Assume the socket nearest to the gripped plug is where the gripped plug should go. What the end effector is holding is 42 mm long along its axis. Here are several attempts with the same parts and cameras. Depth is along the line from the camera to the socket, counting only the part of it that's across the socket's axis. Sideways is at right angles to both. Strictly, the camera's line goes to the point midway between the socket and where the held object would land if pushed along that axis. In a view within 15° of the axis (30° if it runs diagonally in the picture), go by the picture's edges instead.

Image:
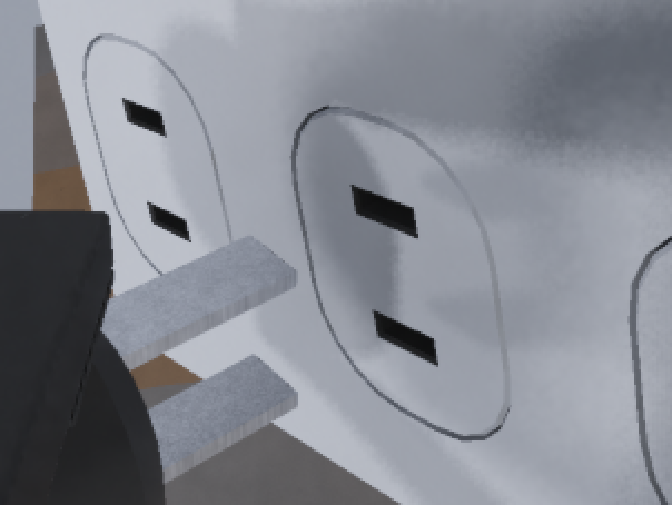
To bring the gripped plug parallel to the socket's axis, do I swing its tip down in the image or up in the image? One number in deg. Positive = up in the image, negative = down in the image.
4
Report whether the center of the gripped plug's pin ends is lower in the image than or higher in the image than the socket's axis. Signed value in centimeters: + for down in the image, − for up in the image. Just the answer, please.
-0.2
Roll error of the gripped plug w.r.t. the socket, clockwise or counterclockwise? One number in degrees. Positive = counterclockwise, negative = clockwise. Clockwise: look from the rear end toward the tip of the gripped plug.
-11
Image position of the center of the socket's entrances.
(394, 275)
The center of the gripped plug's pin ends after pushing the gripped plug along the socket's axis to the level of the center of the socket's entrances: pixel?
(362, 266)
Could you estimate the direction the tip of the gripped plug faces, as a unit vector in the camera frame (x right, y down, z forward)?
[0.76, -0.28, 0.58]
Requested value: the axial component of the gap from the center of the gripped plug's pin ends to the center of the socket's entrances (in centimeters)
1.0 cm

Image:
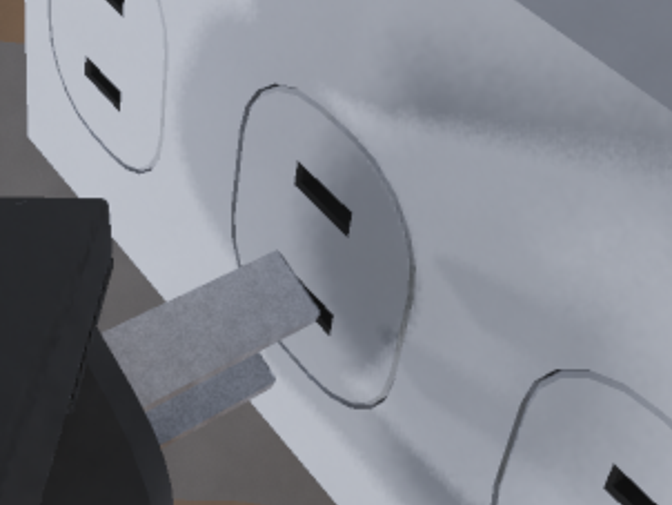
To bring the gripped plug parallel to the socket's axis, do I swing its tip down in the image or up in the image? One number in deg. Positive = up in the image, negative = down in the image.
0
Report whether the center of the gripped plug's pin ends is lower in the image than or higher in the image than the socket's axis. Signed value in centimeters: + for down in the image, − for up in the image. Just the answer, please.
0.4
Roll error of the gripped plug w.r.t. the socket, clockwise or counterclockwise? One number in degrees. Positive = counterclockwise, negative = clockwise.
-18
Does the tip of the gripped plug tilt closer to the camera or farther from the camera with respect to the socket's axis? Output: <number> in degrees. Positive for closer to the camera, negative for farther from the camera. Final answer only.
0
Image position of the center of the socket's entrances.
(313, 250)
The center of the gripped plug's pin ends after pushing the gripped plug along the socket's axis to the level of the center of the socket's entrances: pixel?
(349, 282)
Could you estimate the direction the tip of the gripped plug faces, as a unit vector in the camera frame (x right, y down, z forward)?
[0.76, -0.28, 0.58]
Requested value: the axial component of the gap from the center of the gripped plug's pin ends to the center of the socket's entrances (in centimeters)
0.8 cm

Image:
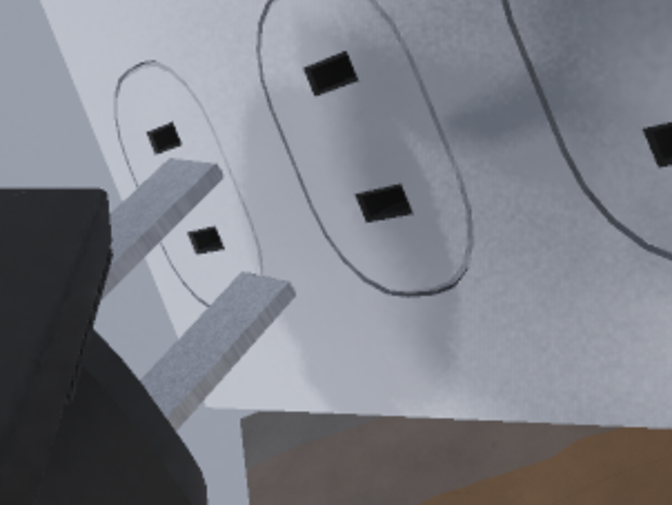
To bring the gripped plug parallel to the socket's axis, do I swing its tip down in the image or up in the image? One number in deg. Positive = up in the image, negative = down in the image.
-19
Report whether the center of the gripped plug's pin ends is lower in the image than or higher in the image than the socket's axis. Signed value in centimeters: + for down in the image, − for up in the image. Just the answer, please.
0.2
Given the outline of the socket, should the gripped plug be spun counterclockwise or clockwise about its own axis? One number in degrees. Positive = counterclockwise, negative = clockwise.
16
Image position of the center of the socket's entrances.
(356, 139)
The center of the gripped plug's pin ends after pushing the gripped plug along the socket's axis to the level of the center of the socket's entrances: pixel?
(373, 157)
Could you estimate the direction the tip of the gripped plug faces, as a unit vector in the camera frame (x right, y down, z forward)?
[0.59, -0.58, 0.56]
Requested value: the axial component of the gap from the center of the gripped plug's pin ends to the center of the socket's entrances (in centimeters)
1.5 cm

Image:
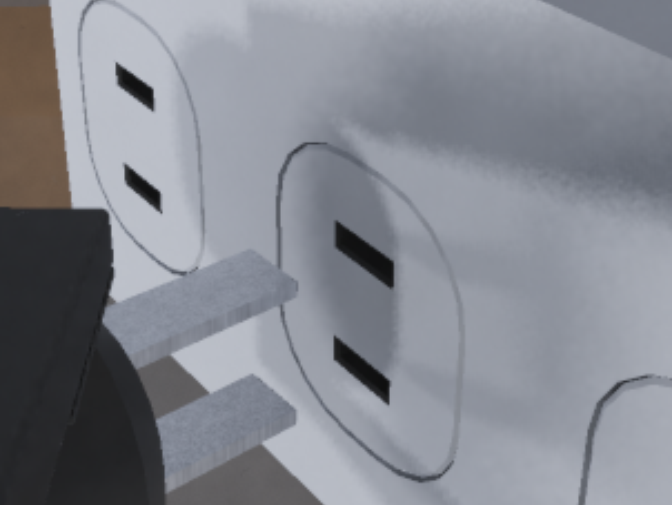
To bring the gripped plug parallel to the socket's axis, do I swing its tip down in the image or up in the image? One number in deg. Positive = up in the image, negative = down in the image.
2
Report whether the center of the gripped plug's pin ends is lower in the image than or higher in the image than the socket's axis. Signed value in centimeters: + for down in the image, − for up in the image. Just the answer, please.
-0.2
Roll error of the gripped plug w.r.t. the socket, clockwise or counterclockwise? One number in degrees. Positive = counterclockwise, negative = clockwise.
3
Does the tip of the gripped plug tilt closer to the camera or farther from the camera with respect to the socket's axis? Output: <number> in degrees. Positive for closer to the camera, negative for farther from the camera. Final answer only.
-3
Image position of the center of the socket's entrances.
(362, 313)
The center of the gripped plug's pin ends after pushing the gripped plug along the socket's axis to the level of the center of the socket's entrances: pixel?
(347, 298)
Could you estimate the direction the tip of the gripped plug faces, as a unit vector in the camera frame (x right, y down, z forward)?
[0.76, -0.22, 0.61]
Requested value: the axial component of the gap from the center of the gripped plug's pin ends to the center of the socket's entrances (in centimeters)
0.8 cm

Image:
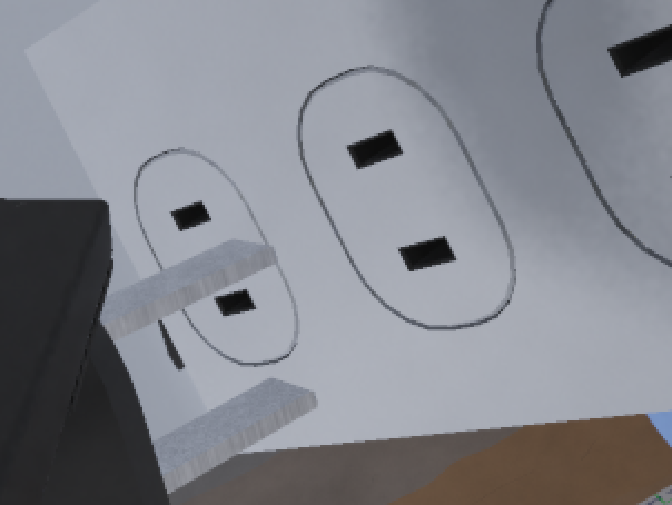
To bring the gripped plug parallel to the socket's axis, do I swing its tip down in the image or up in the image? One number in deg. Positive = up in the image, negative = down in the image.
8
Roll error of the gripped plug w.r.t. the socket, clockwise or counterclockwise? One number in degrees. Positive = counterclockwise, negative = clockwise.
-12
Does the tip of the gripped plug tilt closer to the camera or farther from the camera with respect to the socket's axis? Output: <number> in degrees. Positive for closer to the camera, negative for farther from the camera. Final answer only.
7
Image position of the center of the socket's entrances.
(400, 202)
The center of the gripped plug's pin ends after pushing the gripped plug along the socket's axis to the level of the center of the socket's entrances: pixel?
(479, 170)
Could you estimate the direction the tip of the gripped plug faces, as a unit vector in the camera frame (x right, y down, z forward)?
[0.76, -0.28, 0.58]
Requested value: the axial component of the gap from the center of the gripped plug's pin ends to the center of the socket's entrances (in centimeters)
3.0 cm

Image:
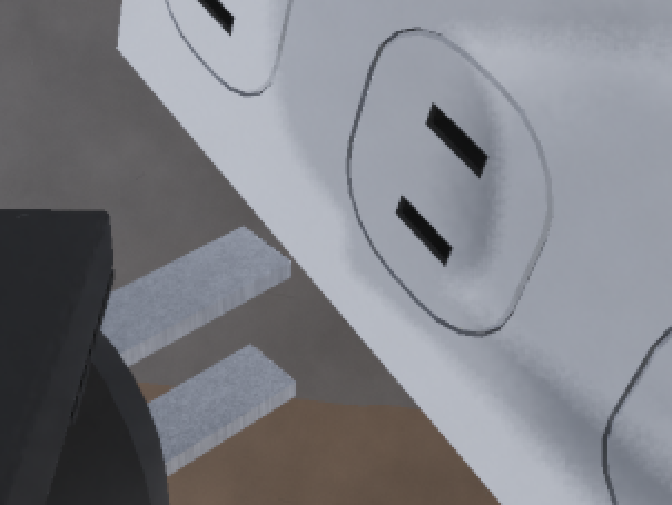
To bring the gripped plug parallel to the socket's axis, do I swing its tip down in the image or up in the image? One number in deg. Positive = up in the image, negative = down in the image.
-2
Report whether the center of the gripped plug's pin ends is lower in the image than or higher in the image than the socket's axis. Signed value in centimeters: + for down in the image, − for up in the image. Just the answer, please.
0.3
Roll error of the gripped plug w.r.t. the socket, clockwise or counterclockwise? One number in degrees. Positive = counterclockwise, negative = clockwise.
17
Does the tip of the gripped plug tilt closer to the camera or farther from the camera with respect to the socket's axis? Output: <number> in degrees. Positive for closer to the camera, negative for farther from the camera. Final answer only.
0
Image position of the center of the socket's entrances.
(439, 186)
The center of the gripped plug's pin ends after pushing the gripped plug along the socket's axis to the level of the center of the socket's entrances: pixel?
(455, 217)
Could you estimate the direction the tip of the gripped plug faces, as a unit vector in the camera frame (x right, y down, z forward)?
[0.74, -0.31, 0.59]
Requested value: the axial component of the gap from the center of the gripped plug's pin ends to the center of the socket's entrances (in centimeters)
2.1 cm

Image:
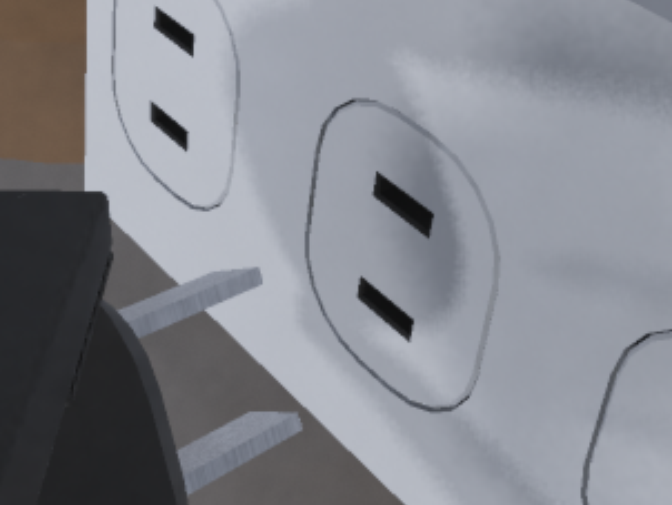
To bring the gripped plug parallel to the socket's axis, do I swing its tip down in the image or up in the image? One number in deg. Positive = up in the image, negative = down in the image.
1
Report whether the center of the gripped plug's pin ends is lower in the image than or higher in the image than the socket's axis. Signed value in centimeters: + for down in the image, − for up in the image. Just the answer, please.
0.2
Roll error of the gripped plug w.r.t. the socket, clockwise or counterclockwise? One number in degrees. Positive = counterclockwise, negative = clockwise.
37
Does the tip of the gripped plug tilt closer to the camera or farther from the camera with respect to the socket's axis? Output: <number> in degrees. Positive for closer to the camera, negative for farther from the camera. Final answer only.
-8
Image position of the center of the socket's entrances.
(393, 257)
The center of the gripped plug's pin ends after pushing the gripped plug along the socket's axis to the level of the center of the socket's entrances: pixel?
(399, 275)
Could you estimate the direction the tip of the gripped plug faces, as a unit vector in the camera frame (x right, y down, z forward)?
[0.67, -0.17, 0.72]
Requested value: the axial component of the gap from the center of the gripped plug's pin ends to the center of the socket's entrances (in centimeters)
1.7 cm

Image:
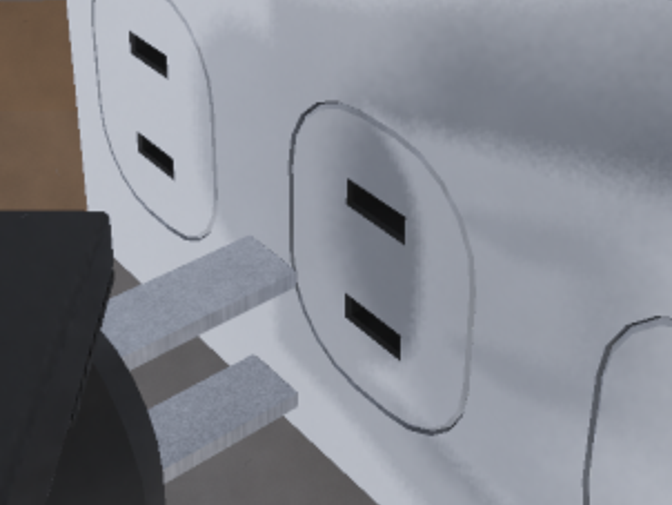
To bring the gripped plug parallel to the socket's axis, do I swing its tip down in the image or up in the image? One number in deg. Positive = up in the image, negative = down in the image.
0
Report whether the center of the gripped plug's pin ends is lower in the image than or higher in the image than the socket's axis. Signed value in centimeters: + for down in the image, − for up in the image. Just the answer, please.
0.0
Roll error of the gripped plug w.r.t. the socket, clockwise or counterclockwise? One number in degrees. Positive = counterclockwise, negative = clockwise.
0
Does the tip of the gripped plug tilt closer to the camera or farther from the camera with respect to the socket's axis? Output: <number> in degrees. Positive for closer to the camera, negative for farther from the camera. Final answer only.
0
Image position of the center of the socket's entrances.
(373, 270)
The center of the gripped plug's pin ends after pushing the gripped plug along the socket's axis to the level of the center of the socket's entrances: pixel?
(373, 270)
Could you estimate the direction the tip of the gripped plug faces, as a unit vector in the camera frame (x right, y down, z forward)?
[0.76, -0.28, 0.58]
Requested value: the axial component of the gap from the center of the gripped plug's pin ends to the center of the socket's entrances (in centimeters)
1.1 cm
